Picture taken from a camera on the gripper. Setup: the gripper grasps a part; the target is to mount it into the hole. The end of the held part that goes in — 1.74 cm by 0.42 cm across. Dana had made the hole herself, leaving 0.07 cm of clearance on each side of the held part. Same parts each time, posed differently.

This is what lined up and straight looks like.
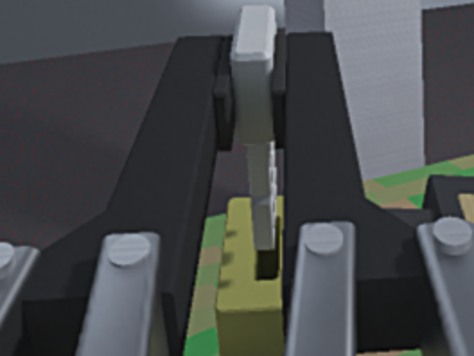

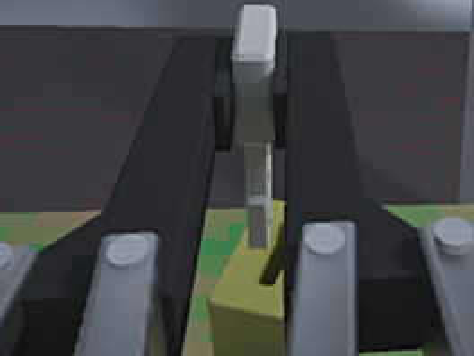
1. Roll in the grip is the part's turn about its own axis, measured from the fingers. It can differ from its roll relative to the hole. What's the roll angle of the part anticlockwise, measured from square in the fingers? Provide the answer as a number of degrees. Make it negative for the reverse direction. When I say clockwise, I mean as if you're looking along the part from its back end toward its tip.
0
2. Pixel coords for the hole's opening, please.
[276, 252]
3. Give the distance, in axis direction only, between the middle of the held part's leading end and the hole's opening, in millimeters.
11.2

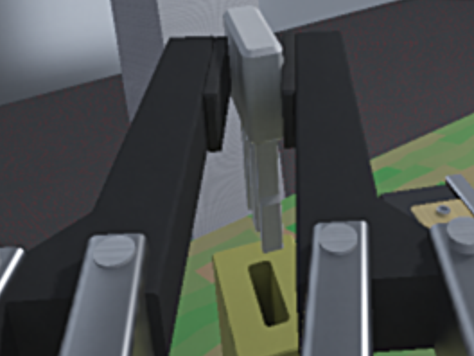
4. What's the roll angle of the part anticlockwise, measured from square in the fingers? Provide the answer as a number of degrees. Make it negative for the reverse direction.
+16
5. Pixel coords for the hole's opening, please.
[267, 291]
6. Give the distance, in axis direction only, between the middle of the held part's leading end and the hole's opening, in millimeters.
17.6

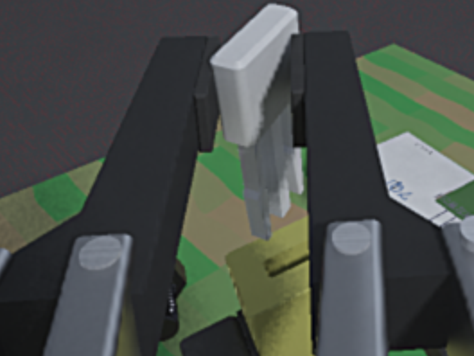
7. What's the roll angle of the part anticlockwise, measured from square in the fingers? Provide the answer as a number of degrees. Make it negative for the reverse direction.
-29
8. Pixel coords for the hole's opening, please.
[304, 251]
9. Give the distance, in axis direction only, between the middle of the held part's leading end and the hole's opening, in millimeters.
11.6

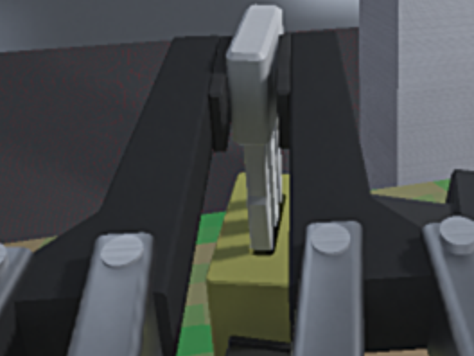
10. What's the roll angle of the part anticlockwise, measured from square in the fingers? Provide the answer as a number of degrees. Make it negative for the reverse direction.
-7
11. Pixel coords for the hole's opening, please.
[268, 222]
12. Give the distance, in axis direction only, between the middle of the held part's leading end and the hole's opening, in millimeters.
0.2

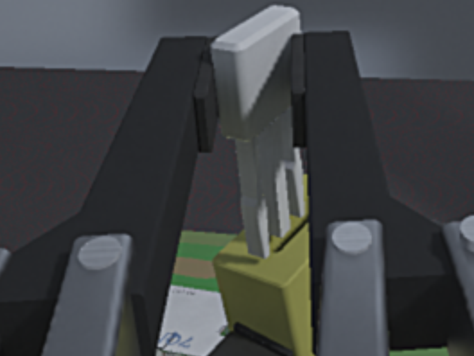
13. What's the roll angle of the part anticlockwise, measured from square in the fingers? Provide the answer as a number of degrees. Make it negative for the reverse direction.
-31
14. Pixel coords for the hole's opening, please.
[294, 223]
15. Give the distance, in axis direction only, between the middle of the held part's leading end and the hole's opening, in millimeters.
1.5

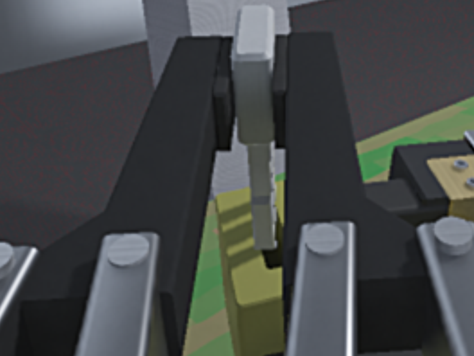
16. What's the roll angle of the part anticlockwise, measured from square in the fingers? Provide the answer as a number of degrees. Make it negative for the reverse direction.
+1
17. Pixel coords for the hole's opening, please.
[270, 234]
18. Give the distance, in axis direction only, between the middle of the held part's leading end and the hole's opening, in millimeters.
0.2

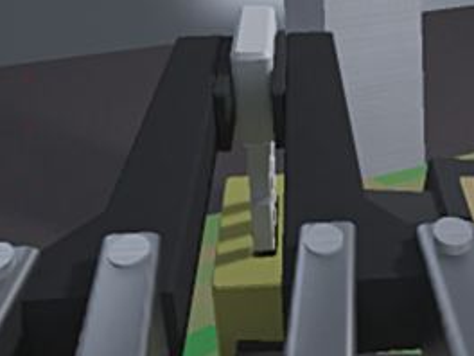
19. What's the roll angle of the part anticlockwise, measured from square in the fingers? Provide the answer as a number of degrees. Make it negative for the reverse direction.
0
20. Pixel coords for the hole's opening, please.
[265, 224]
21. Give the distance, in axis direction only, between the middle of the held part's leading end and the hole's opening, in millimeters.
0.2
